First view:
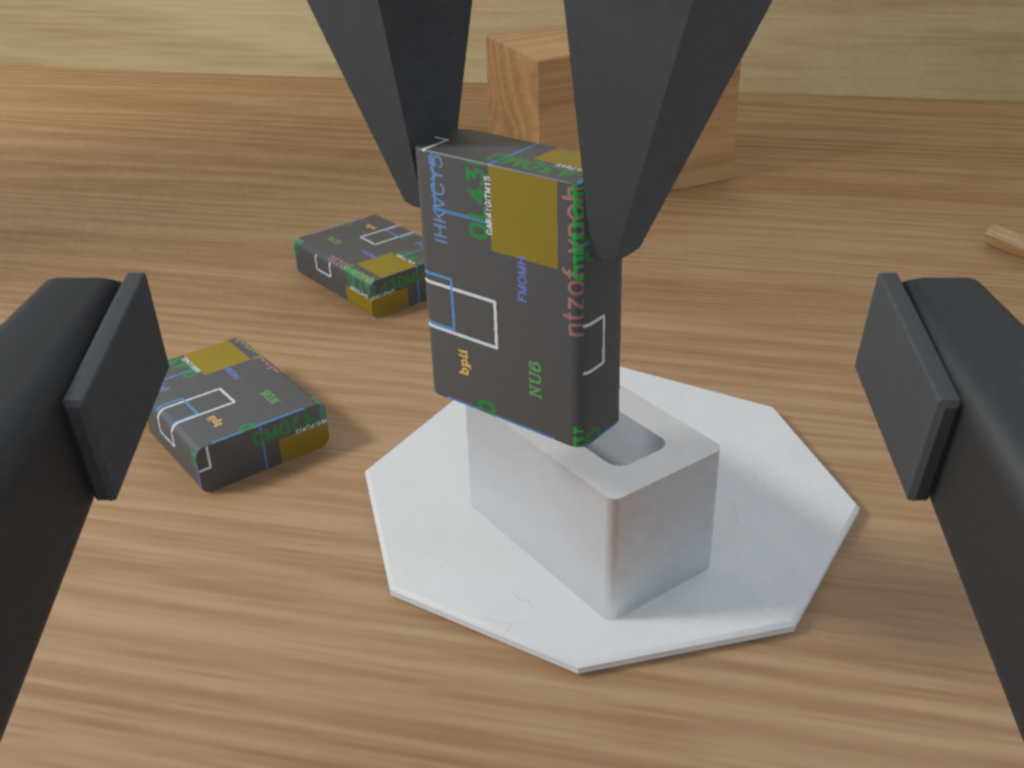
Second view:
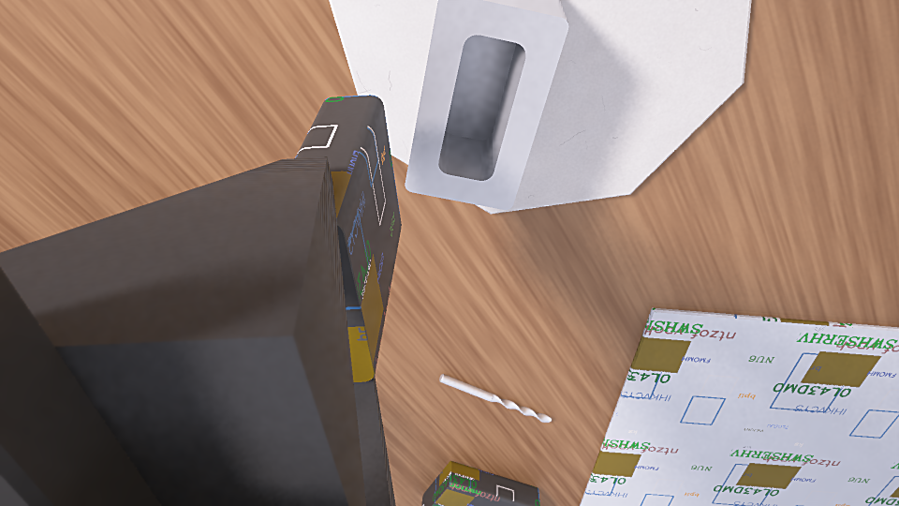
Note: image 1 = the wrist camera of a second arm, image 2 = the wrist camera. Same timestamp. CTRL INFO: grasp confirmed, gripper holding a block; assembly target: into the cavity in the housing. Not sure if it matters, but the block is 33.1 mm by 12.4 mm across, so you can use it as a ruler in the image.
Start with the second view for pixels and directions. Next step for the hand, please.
Twist the block 15.7 degrees clockwise, as seen from its rear end. Shift the block 22.8 mm right and 9.7 mm to the near side. Then slide it straight in.
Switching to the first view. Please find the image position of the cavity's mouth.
(586, 418)
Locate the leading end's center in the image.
(523, 404)
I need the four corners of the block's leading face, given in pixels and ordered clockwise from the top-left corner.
(428, 391), (473, 363), (624, 418), (581, 451)
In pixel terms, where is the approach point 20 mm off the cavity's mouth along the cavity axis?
(587, 327)
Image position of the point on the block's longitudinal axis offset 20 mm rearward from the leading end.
(520, 299)
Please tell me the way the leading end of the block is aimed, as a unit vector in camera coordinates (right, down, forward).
[0.03, 0.87, 0.49]
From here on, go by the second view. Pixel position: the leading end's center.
(364, 170)
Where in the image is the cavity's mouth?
(479, 113)
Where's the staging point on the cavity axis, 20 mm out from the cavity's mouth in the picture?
(479, 156)
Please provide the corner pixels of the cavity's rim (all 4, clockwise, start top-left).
(466, 32), (529, 45), (490, 182), (436, 172)
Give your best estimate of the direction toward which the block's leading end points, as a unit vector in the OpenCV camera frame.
[0.04, -0.60, 0.80]
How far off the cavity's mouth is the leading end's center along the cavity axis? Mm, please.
16.6 mm
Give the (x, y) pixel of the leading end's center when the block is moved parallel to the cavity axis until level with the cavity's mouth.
(375, 134)
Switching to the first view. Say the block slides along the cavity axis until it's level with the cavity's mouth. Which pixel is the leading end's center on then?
(525, 483)
